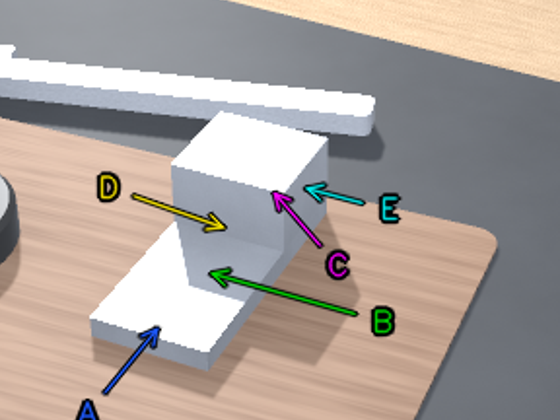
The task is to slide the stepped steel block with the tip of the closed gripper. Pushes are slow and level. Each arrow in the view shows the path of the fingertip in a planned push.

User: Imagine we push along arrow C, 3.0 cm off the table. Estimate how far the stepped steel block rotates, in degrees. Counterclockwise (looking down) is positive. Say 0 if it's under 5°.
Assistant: 18
